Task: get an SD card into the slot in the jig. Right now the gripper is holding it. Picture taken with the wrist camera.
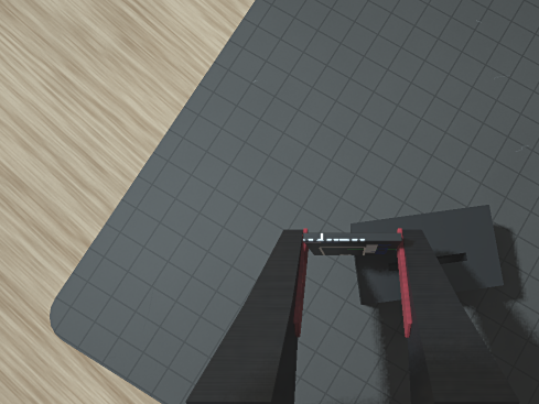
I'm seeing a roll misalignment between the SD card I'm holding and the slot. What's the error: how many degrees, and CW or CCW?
8° CW
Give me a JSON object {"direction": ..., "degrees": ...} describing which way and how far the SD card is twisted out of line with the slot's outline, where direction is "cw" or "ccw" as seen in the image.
{"direction": "cw", "degrees": 8}
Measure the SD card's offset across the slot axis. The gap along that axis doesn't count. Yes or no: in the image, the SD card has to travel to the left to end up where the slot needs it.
No
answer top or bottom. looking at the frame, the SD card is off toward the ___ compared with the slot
top
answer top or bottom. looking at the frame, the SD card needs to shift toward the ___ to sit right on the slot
bottom
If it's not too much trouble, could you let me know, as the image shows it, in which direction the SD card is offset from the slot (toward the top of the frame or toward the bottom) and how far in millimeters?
Toward the top of the frame, 3.1 mm
